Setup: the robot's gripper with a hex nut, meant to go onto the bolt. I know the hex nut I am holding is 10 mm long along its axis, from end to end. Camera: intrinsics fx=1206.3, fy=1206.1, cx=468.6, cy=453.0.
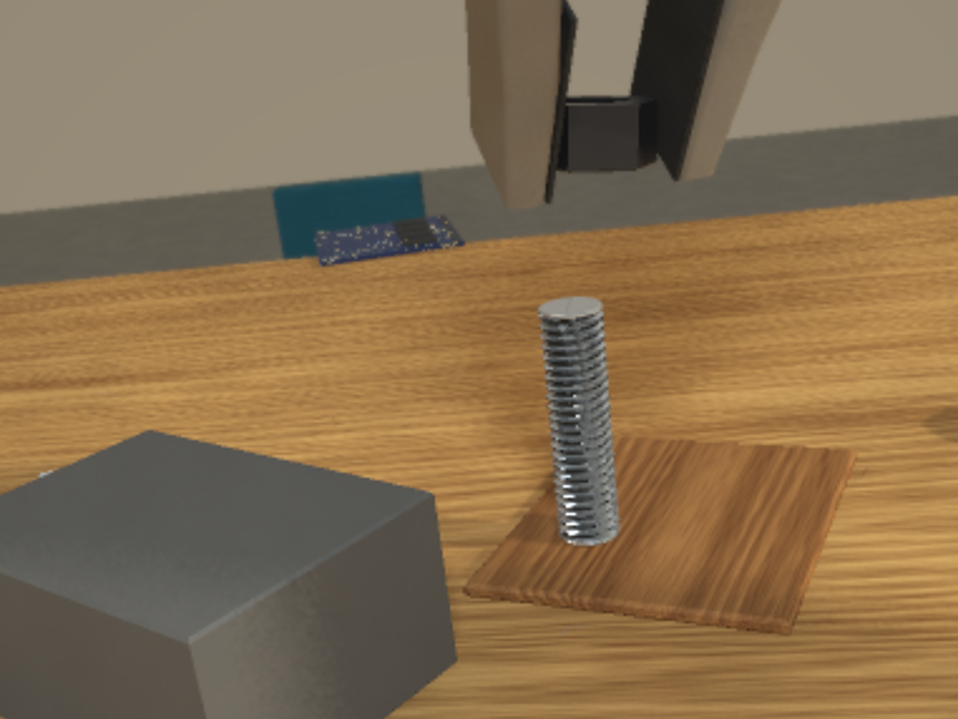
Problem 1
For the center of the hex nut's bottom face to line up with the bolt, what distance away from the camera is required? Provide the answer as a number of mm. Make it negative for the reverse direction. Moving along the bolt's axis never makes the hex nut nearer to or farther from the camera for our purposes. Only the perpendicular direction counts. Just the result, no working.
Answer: 8
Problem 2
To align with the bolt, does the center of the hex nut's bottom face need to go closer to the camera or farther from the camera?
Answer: farther
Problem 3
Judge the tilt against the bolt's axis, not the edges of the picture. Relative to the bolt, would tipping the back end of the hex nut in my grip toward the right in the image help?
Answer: No
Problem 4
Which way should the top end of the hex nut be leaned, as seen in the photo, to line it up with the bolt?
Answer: Left
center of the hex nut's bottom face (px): (590, 164)
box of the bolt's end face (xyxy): [537, 296, 602, 314]
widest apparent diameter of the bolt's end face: 64 px
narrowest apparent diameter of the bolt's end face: 17 px
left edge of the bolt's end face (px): (537, 308)
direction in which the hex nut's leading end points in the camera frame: [0.02, 0.94, 0.35]
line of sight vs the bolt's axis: 74°
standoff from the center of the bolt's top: 26 mm
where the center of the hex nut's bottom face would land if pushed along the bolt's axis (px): (602, 314)
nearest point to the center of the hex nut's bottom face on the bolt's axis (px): (557, 160)
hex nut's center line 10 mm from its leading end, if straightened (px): (586, 101)
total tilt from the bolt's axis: 6°
